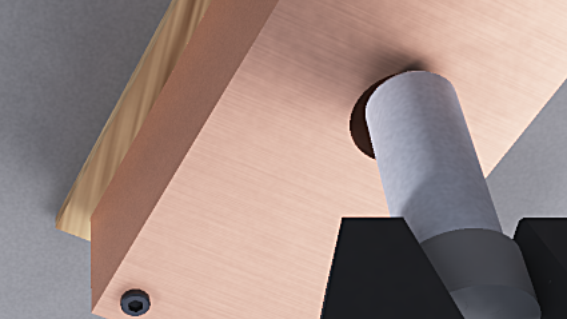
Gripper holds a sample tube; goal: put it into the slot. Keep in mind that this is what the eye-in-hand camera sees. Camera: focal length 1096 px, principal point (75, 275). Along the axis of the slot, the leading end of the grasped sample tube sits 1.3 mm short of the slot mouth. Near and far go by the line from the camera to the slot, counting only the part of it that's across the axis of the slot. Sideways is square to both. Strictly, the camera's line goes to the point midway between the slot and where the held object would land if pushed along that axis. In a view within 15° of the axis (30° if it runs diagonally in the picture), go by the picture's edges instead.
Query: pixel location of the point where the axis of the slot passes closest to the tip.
(403, 122)

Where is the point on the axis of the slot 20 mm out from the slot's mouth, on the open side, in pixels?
(436, 194)

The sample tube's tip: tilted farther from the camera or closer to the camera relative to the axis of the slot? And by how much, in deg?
10 deg closer

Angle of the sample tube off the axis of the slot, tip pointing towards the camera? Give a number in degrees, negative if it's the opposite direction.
10

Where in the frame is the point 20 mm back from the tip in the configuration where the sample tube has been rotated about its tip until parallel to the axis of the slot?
(445, 177)

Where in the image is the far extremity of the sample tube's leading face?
(422, 127)

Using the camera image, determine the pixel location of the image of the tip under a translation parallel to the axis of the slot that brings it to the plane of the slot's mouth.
(407, 97)

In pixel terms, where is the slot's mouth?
(401, 118)

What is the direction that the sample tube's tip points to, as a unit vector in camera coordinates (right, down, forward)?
[0.01, -0.76, 0.65]

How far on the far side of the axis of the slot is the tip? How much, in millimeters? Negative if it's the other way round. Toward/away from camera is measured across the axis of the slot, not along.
-2.9

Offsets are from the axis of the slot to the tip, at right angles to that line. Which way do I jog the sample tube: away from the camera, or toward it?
away

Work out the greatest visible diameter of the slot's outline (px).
109

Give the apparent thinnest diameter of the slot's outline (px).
86

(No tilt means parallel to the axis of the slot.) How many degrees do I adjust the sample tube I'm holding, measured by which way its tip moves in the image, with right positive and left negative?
-6°

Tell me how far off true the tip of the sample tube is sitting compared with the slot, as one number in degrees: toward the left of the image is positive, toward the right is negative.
-6°

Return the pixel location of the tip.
(409, 102)

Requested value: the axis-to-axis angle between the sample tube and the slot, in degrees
12
